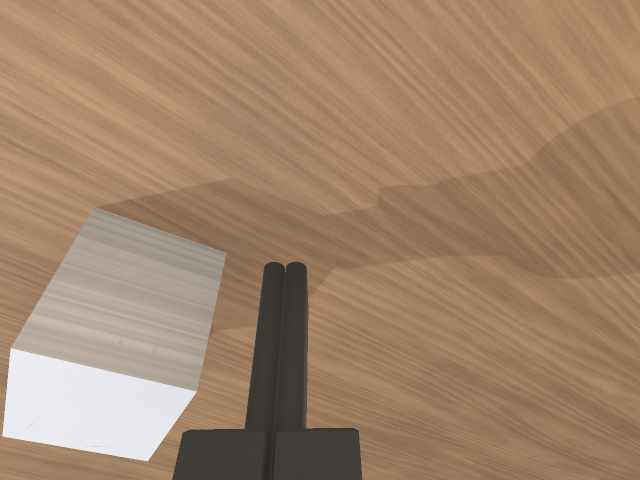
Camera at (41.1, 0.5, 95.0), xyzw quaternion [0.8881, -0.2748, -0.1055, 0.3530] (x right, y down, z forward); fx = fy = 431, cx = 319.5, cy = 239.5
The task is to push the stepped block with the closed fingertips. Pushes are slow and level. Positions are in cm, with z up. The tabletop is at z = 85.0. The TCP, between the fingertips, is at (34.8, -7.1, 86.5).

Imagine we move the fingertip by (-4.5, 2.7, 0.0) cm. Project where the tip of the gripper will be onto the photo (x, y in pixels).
(116, 293)

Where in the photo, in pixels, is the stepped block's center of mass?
(114, 357)

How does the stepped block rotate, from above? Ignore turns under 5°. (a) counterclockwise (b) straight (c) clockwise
a
